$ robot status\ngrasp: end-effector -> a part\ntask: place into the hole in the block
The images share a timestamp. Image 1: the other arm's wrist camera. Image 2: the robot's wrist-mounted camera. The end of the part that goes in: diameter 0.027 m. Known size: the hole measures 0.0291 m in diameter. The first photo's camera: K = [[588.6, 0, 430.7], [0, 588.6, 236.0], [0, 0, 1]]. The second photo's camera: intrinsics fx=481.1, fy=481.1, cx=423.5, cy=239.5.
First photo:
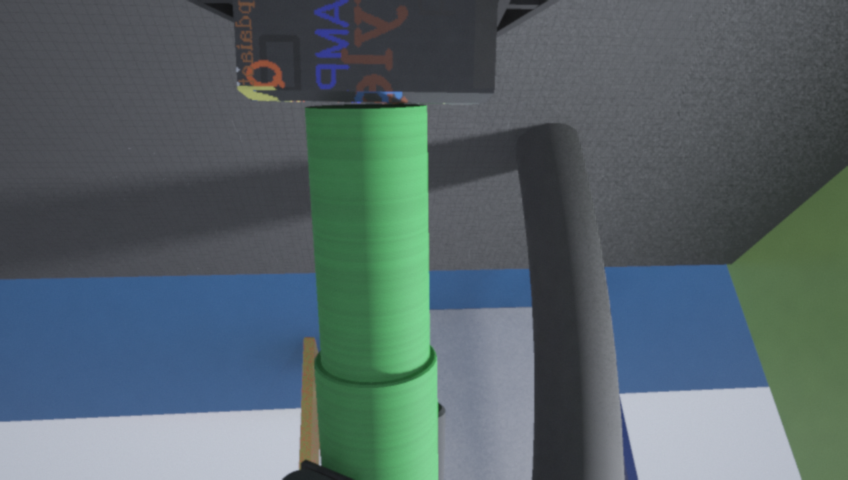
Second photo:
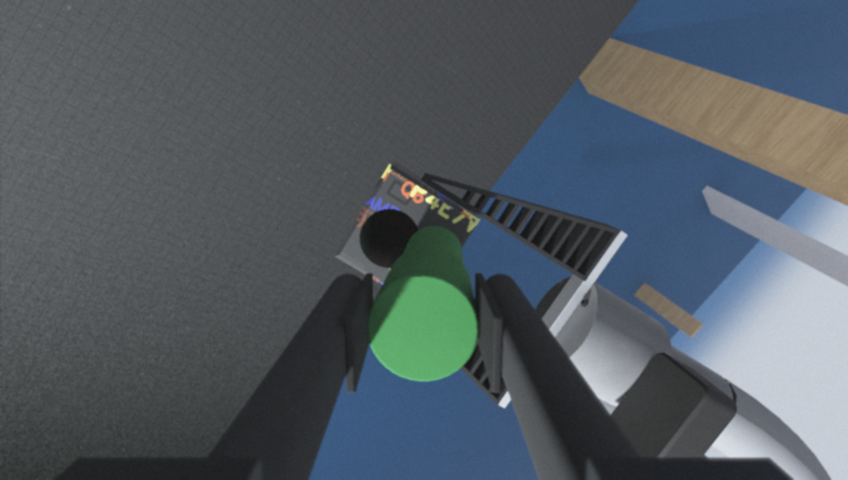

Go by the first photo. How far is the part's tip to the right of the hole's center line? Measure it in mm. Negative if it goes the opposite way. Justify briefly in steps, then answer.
Tip at (366, 106), hole at (394, 103)
Gap along the axis ≈ 0.8 mm
Pushed straight in, it lands at (366, 102)
Its miss has a component of 27.7 px to the left
Scale that way ≈ 4.16 px/mm
Offset = 27.7 / 4.16 = 6.7 mm
Answer: -6.7

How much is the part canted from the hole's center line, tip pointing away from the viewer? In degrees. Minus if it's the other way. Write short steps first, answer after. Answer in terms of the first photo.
If it were straight, the part would be seen about 90° from end-on
It's seen about 92° from end-on
Its rear end leans 92 - 90 = 2° away from the viewer, so its tip points toward the viewer
Answer: -2

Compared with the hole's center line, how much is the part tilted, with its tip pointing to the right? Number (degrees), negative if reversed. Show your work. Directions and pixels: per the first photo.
Tip at (366, 106)
50 mm back along its center line: (374, 314)
If it were straight, that would be at (368, 318)
The difference has a component of 6.0 px to the right
At about 4.13 px/mm, that's 6.0 / 4.13 = 1.5 mm
Its rear end leans asin(1.5 / 50) = 2° that way, so its tip points to the left
Answer: -2
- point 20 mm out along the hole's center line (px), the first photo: (393, 180)
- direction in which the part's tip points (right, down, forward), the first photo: [-0.01, -0.97, -0.26]
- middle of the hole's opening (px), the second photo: (389, 238)
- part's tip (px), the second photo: (433, 253)
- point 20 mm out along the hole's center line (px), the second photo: (386, 246)
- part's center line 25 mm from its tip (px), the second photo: (432, 265)
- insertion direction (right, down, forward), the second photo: [0.00, -0.17, 0.98]
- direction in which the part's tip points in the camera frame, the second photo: [0.05, -0.17, 0.98]
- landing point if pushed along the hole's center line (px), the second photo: (433, 253)
